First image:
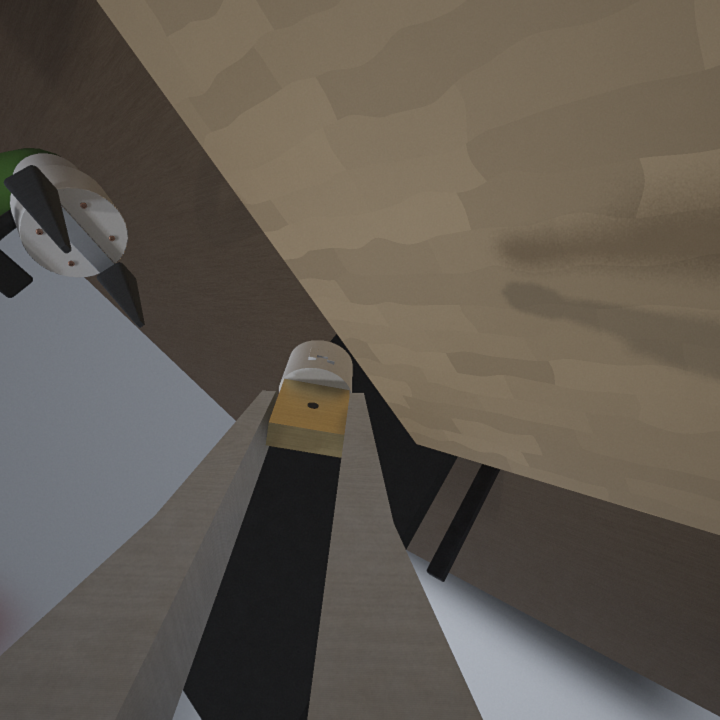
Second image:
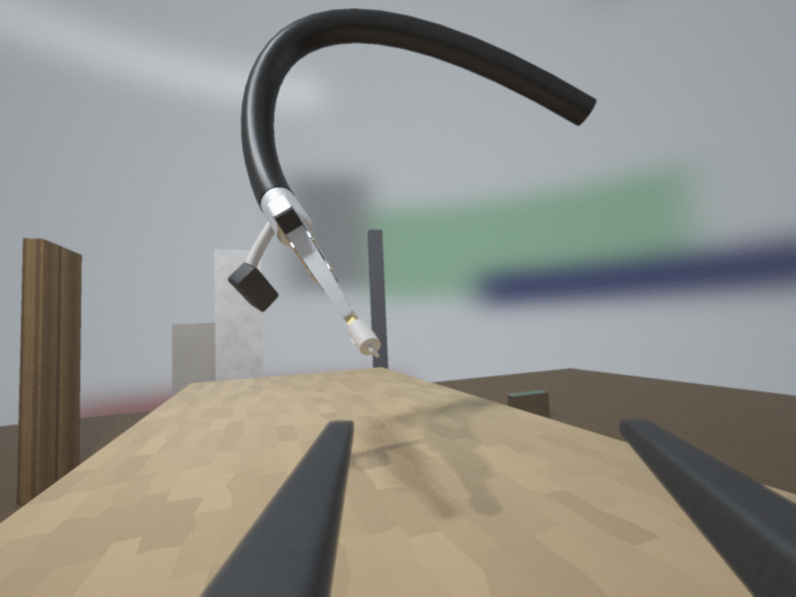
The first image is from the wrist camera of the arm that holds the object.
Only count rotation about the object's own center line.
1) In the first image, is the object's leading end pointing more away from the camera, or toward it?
Away
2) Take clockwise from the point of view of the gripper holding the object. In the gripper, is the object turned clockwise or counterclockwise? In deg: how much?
Clockwise, 11°
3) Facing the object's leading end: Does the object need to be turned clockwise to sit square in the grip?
Yes
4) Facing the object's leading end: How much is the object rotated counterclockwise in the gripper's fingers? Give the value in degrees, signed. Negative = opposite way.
11
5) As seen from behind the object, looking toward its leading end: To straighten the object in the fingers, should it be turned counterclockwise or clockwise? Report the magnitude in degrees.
Counterclockwise, 11°
